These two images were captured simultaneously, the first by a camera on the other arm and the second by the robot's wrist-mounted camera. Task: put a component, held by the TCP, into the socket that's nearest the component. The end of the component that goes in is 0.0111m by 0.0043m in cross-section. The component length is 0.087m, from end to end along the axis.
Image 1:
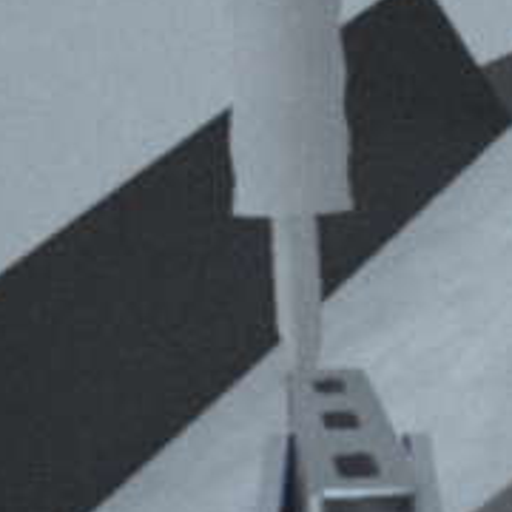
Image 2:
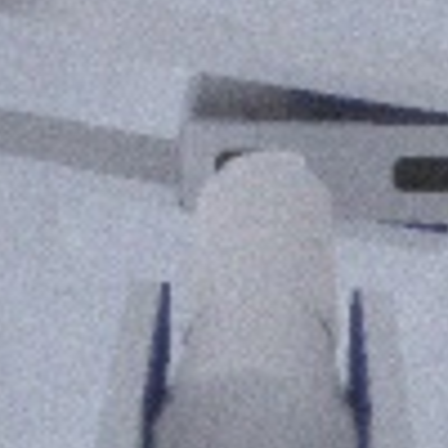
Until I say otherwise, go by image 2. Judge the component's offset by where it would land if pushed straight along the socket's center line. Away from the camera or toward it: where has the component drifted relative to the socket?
Toward it
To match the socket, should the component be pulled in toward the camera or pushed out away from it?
Pushed out
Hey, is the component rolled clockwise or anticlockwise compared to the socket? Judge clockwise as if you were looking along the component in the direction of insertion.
Anticlockwise
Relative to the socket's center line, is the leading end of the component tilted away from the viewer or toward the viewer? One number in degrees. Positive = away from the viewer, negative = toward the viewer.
2
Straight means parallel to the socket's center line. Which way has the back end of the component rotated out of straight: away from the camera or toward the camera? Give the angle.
Toward the camera, 2°
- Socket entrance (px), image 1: (355, 465)
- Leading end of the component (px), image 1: (301, 366)
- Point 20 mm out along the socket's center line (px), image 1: (353, 322)
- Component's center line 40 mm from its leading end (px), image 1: (285, 70)
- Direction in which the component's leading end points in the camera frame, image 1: [0.05, 1.00, -0.03]
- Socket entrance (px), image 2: (257, 169)
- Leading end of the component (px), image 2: (265, 160)
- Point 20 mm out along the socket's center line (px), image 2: (255, 222)
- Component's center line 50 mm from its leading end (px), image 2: (260, 305)
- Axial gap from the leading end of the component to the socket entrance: 14.0 mm
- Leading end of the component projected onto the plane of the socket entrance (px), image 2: (266, 125)
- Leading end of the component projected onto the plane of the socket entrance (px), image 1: (304, 464)
